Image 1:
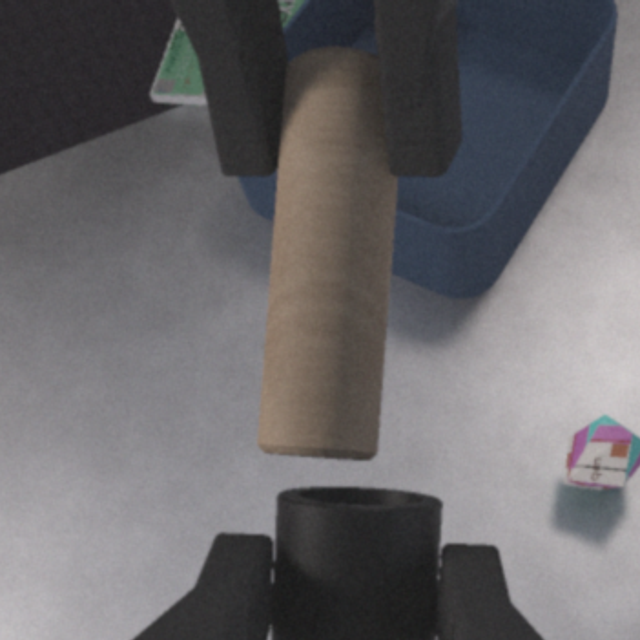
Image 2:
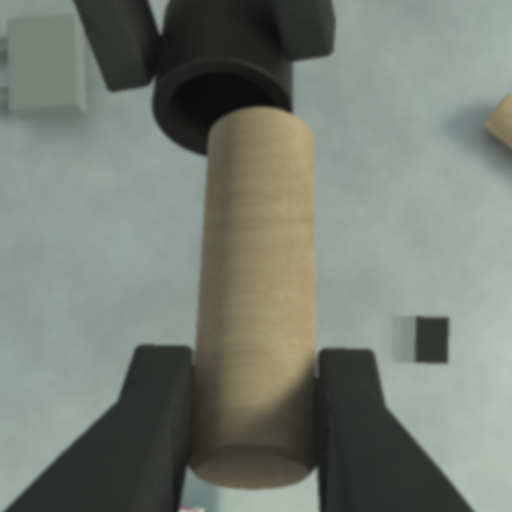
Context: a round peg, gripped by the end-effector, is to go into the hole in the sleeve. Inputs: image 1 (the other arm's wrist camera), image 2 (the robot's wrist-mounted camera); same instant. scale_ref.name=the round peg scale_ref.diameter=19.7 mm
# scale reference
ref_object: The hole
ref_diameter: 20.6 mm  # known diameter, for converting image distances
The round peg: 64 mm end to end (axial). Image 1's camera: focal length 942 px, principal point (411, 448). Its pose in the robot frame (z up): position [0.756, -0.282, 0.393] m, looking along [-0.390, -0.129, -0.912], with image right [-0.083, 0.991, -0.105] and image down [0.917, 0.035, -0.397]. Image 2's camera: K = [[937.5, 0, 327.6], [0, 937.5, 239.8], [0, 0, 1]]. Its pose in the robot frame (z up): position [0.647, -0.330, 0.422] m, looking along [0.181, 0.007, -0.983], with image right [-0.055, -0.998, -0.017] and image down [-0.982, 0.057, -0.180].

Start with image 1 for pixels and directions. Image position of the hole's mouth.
(360, 496)

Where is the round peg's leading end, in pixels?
(317, 456)

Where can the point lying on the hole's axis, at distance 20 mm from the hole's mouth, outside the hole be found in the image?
(366, 372)

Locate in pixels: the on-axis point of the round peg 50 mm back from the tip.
(339, 154)

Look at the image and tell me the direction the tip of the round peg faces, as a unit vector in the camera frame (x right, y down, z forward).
[-0.07, 1.00, -0.04]

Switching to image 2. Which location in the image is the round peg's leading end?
(261, 136)

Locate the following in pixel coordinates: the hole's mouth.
(222, 112)

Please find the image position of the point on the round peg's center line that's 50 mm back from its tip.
(254, 386)

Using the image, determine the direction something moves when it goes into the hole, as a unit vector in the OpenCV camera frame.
[-0.02, -0.79, 0.61]

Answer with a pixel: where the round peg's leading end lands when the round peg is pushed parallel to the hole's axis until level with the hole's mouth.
(262, 114)

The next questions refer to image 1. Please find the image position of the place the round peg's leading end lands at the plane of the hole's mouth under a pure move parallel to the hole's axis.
(315, 492)

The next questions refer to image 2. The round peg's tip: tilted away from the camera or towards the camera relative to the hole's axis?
Towards
